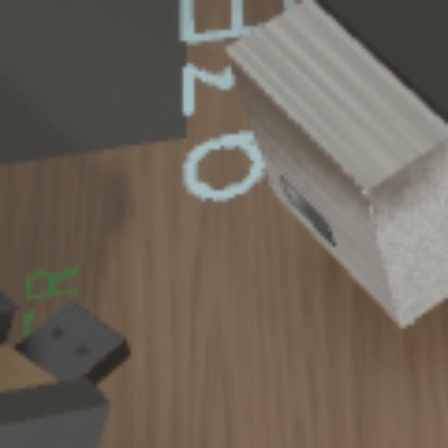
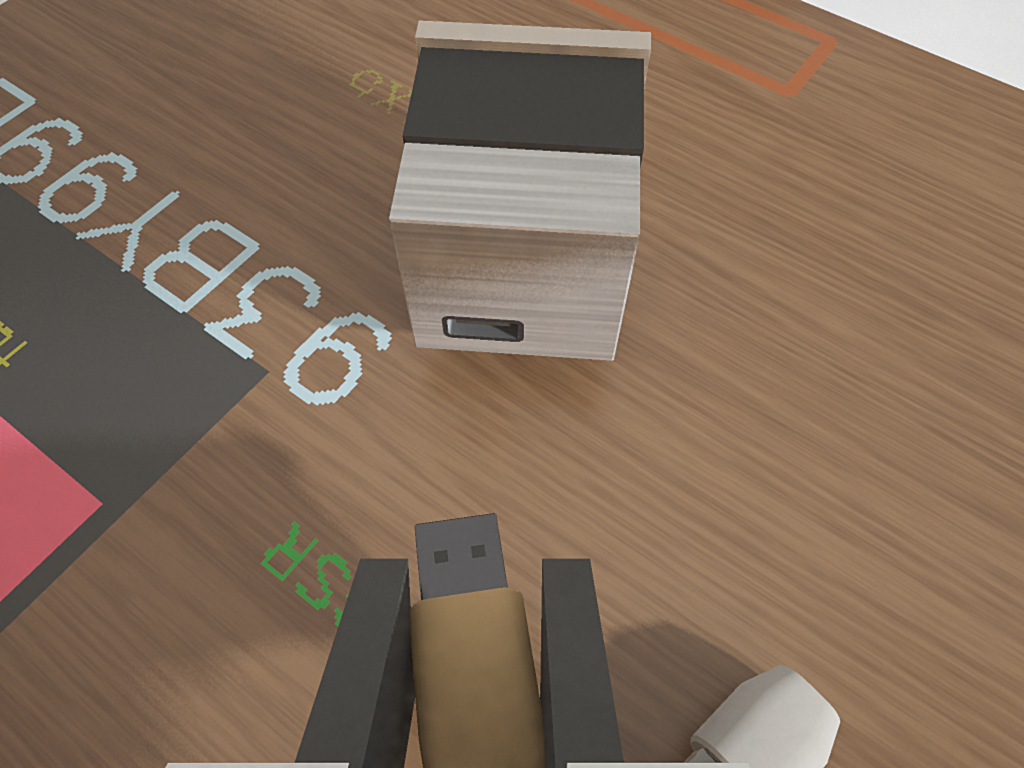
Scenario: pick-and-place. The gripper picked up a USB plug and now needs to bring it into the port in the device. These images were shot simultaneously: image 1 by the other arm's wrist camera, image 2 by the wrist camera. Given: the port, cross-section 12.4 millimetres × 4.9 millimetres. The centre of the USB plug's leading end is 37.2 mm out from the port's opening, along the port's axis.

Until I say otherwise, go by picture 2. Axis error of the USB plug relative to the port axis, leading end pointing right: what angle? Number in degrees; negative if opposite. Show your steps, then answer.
Leading end at [456, 524]
30 mm back along its center line: [482, 740]
If it were straight, that would be at [428, 746]
The difference has a component of 52.1 px right
At about 7.87 px/mm, that's 52.1 / 7.87 = 6.6 mm
Its rear end leans asin(6.6 / 30) = 13° that way, so its leading end points left
Final answer: -13
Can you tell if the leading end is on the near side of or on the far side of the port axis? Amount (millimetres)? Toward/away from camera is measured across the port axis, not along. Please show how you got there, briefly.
Picture 2: leading end at [456, 524], port at [483, 329]
Picture 1: leading end at [101, 327], port at [307, 211]
Let g be the gap along the axis, d the offset away from picture 2's camera, and s the offset to the right in picture 2
s ≈ -0.5 mm
In picture 2 it looks 29.0 mm out along the axis: 0.83 g + 0.55 d = 29.0
In picture 1 it looks -2.4 mm across the axis (down is positive): 0.53 d + 0.85 s = -2.4
Solving: g = 37.4 mm, d = -3.7 mm
Final answer: Near side, 3.7 mm
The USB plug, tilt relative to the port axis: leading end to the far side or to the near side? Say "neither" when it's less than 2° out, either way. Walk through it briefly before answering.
If it were straight, the USB plug would be seen about 71° from end-on
It's seen about 64° from end-on
Its rear end leans 71 - 64 = 7° to the near side, so its leading end points to the far side
Final answer: Far side
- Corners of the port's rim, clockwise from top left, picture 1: [283, 179], [326, 224], [332, 242], [289, 197]
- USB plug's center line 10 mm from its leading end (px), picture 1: [51, 369]
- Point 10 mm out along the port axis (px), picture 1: [256, 244]
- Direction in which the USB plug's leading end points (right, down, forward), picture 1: [0.60, -0.64, 0.48]
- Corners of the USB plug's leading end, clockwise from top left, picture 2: [413, 523], [496, 511], [496, 525], [417, 536]
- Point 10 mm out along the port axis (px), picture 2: [477, 378]
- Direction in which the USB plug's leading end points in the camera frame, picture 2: [-0.15, -0.80, 0.58]
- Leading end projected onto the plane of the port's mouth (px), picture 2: [481, 316]
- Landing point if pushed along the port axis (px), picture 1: [302, 196]
